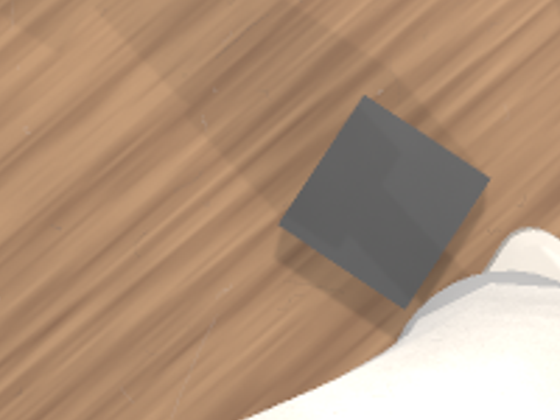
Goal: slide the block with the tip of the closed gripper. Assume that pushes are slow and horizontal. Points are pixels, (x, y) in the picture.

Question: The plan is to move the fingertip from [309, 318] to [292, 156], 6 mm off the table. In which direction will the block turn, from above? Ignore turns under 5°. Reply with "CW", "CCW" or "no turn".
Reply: CW
